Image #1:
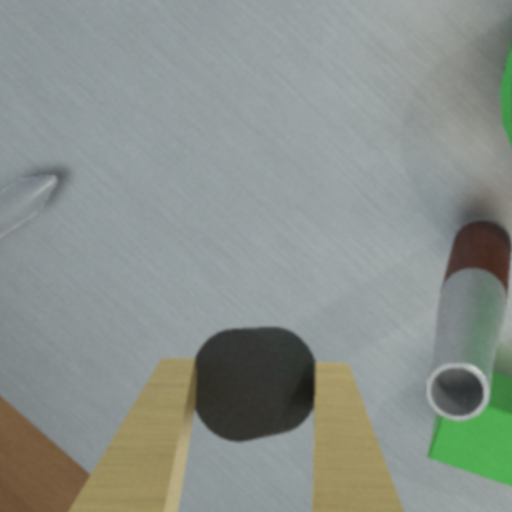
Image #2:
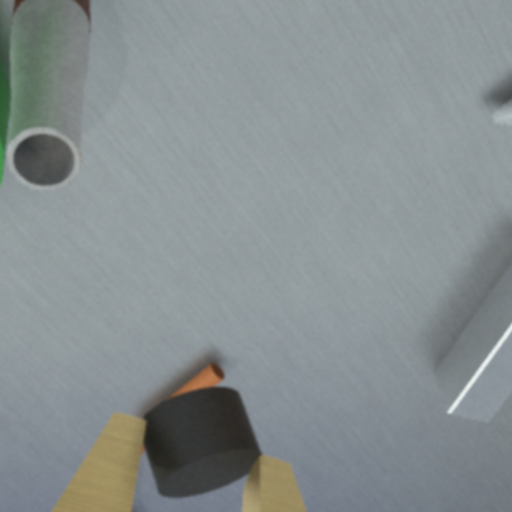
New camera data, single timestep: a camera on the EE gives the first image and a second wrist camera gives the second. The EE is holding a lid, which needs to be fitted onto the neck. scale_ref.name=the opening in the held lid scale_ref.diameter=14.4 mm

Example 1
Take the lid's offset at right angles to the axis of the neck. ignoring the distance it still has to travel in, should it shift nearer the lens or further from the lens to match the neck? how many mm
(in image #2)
nearer the lens, 25.2 mm

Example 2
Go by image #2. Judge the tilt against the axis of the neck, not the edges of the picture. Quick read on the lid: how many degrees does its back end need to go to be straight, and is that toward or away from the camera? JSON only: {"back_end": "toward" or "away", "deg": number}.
{"back_end": "toward", "deg": 23}

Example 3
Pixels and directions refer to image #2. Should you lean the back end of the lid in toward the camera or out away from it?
toward

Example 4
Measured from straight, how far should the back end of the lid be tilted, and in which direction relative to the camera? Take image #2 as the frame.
23°, toward the camera

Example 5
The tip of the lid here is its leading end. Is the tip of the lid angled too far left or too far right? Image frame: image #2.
Too far left

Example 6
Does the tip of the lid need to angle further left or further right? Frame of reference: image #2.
Further right

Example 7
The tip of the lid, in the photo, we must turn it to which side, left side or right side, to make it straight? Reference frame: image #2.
right

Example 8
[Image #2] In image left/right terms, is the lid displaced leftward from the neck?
No
